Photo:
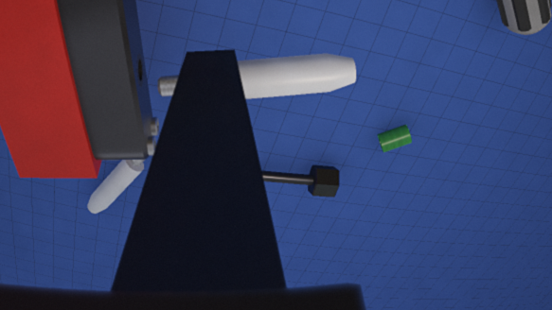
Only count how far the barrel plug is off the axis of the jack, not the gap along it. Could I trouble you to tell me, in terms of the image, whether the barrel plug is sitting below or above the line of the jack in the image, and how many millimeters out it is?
Below, 4.8 mm
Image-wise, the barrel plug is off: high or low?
Low
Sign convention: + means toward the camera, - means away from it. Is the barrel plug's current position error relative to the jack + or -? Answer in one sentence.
The error is +.
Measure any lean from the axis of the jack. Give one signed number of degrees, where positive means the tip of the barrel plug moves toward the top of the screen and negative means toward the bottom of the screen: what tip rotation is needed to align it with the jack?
2
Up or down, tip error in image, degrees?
Down 2°
